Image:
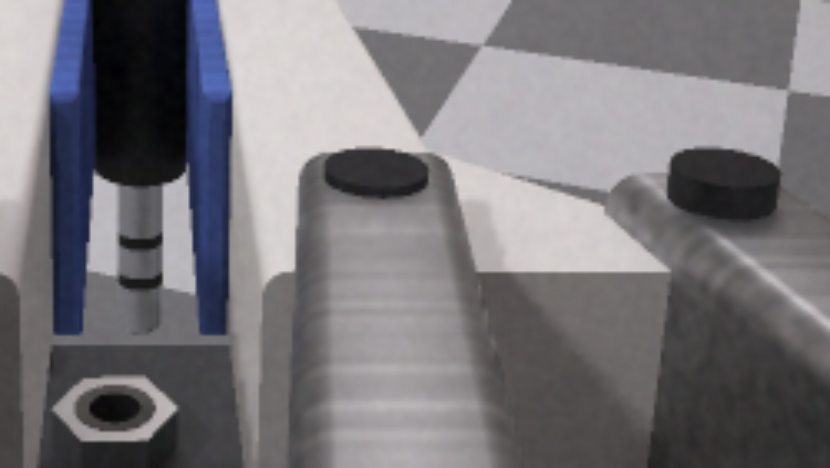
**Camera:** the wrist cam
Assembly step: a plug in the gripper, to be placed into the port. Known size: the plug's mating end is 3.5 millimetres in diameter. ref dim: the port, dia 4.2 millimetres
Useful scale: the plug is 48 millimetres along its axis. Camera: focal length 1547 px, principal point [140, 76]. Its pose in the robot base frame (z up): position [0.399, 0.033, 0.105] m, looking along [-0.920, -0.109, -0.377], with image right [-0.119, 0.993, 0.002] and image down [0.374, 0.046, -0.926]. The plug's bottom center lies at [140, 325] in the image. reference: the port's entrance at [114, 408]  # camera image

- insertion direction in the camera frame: [0.00, 0.93, 0.38]
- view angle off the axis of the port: 55.8°
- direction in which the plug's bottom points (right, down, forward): [0.00, 0.93, 0.38]
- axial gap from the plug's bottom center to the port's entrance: 8 mm
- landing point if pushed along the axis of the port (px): [140, 408]

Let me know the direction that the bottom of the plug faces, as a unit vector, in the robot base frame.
[0.00, 0.00, -1.00]

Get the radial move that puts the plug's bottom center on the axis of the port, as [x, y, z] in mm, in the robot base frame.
[0.1, -2.1, 0.0]

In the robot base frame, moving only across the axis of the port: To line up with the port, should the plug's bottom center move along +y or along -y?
-y
